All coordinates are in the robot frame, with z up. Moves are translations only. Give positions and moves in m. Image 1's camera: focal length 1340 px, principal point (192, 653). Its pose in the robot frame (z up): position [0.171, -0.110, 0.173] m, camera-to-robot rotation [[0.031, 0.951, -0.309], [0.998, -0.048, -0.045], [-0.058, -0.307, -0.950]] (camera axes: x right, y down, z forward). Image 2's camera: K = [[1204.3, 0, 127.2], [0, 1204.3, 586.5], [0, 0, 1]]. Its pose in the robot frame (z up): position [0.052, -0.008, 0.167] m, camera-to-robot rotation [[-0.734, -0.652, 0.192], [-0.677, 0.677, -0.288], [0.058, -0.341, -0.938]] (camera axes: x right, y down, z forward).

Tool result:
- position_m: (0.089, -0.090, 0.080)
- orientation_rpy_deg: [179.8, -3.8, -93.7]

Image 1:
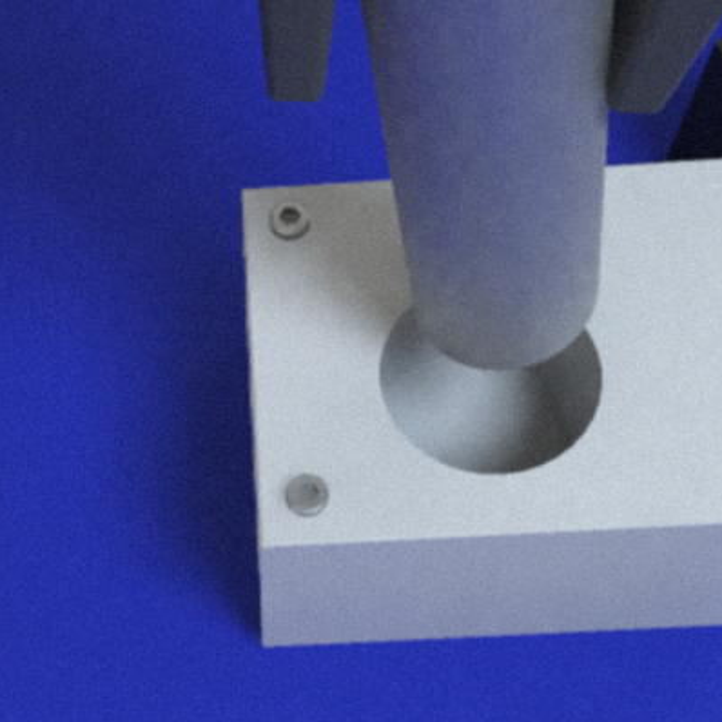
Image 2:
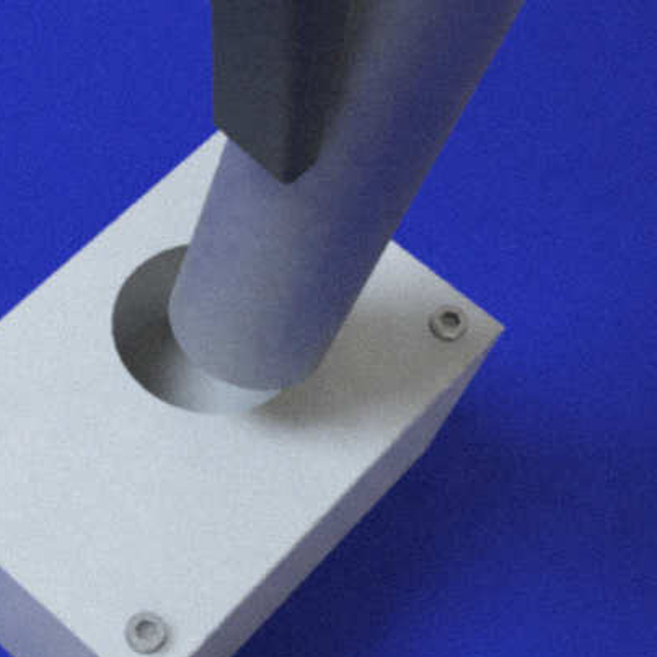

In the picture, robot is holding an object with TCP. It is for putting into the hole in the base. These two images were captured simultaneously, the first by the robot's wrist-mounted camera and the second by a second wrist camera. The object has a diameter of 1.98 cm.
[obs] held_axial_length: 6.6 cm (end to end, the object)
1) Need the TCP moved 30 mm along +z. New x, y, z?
(0.089, -0.090, 0.110)

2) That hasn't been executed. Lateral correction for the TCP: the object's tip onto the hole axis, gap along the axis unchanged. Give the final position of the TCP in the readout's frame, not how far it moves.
(0.095, -0.091, 0.080)
